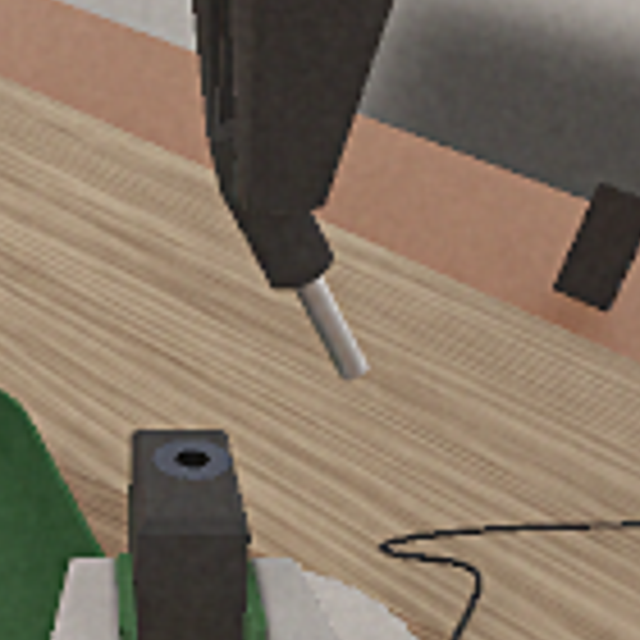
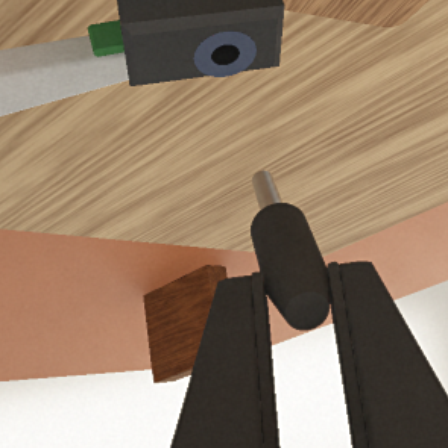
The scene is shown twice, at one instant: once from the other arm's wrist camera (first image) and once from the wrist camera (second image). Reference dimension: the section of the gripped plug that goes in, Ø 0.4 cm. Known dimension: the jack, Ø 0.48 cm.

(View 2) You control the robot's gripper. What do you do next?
Tilt the gripped plug's back end 29° away from the camera, pivoting on its tip. Shift the gripped plug 22.6 mm toward the camera. Then guide it straight in.
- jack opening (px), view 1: (192, 459)
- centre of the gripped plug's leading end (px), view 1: (355, 374)
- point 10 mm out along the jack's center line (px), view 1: (194, 393)
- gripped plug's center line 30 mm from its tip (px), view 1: (261, 193)
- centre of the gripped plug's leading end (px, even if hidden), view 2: (262, 179)
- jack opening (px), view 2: (225, 54)
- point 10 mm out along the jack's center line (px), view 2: (238, 99)
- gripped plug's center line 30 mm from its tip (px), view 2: (293, 270)
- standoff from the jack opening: 10.5 mm
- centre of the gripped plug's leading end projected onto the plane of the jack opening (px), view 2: (249, 134)
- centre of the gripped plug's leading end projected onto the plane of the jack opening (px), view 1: (348, 442)

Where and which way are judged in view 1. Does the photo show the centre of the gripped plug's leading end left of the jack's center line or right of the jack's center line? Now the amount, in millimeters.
right, 20.9 mm
